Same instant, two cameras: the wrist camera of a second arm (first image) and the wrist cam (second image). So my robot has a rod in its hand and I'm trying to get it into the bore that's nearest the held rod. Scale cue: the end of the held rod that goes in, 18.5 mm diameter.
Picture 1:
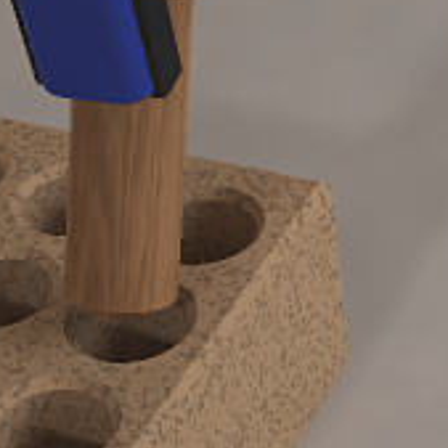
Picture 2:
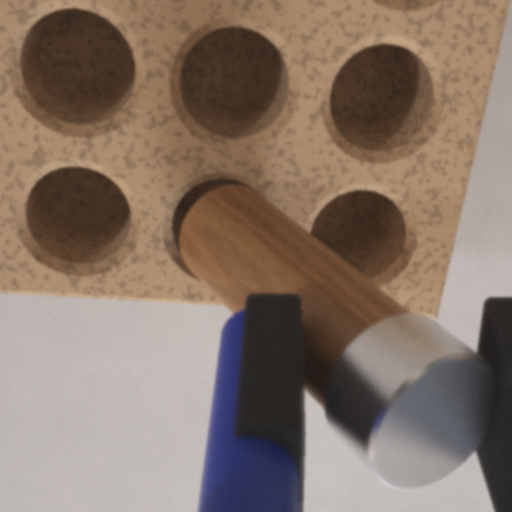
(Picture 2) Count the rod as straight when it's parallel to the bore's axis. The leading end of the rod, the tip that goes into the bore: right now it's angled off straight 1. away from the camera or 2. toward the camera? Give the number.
2
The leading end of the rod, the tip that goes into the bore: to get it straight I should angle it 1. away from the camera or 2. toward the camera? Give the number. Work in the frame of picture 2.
1
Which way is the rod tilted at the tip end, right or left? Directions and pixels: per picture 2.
Left
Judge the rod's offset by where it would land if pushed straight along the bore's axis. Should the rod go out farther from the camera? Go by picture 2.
Yes
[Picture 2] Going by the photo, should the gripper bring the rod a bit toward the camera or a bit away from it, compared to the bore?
A bit away from the camera, 1 mm.
